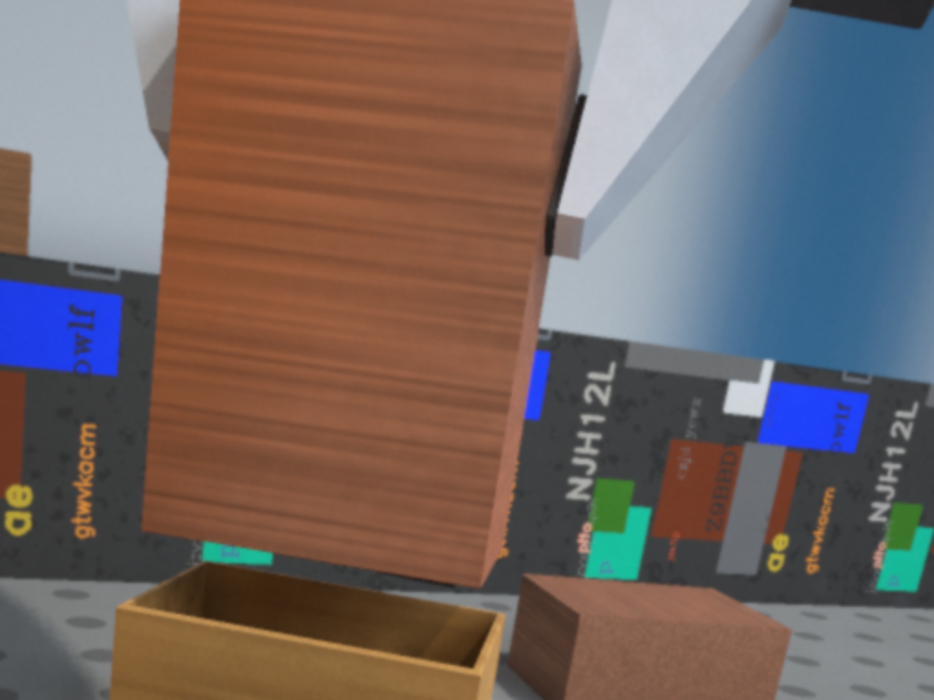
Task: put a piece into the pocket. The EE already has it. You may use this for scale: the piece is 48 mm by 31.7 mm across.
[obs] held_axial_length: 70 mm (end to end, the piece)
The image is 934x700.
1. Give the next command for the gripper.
It's lined up and straight, so guide it straight in.
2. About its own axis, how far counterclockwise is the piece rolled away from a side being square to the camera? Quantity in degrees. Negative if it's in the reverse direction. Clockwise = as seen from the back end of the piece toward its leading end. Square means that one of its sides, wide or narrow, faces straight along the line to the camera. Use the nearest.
-12
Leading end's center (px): (333, 540)
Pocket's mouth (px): (325, 609)
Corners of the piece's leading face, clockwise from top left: (141, 530), (216, 501), (502, 549), (480, 589)
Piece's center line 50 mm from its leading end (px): (377, 183)
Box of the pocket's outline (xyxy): [127, 561, 497, 669]
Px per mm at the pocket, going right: 6.6
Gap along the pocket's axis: 10.7 mm
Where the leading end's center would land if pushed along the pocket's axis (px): (325, 609)
